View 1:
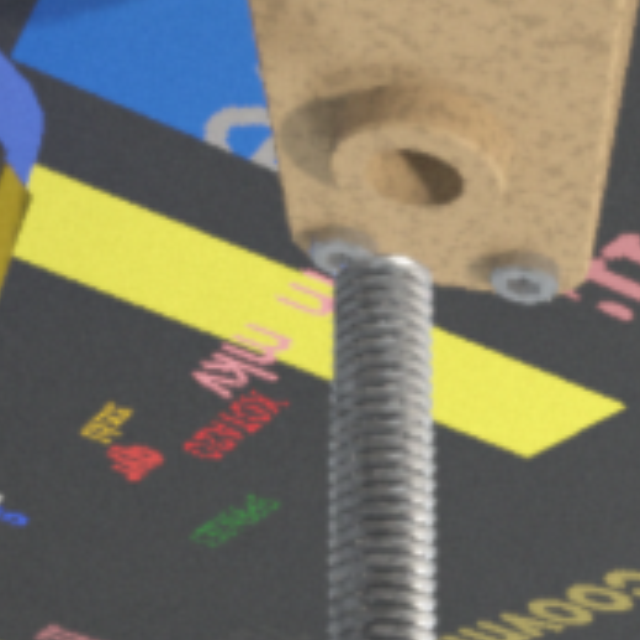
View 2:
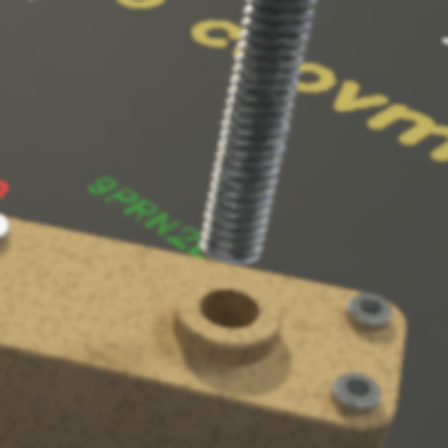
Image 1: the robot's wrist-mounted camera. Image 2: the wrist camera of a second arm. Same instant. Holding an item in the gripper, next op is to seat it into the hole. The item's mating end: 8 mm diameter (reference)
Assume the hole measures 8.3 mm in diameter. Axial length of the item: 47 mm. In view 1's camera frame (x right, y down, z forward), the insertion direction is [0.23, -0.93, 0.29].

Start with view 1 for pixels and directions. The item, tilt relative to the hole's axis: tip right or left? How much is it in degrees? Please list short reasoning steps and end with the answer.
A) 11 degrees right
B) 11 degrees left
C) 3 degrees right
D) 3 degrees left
Tip at (381, 276)
20 mm back along its center line: (381, 514)
If it were straight, that would be at (328, 510)
The difference has a component of 52.4 px right
At about 13.31 px/mm, that's 52.4 / 13.31 = 3.9 mm
Its tail end leans asin(3.9 / 20) = 11° that way, so its tip points left
=> B

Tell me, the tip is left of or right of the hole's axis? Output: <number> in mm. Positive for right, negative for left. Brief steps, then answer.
Tip at (381, 276), hole at (414, 179)
Gap along the axis ≈ 9.8 mm
Pushed straight in, it lands at (405, 169)
Its miss has a component of 10.4 px left
Scale that way ≈ 12.37 px/mm
Offset = 10.4 / 12.37 = 0.8 mm
=> -0.8

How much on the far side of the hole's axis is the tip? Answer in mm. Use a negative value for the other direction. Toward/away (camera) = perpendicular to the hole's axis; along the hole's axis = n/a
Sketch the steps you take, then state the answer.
View 1: tip at (381, 276), hole at (414, 179)
View 2: tip at (229, 251), hole at (229, 308)
Let g be the gap along the axis, d the offset away from view 1's camera, and s the offset to the right in view 1
s ≈ -0.8 mm
In view 1 it looks 7.8 mm out along the axis: 0.85 g + 0.52 d = 7.8
In view 2 it looks -1.3 mm across the axis (right is positive): 0.98 d + 0.21 s = -1.3
Solving: g = 9.9 mm, d = -1.2 mm
=> -1.2

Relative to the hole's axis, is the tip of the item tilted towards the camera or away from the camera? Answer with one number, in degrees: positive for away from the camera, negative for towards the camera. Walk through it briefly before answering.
If it were straight, the item would be seen about 62° from end-on
It's seen about 61° from end-on
Its tail end leans 62 - 61 = 1° towards the camera, so its tip points away from the camera
=> 1
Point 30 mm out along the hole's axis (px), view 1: (338, 519)
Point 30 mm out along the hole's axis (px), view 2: (267, 113)
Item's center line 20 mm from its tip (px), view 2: (260, 101)
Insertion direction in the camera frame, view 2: [-0.03, 0.70, 0.72]
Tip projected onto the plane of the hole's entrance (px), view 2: (219, 309)

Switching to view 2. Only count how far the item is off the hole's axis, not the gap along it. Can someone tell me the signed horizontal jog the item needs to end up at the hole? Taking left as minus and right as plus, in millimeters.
+1.3 mm

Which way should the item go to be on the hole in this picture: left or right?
right
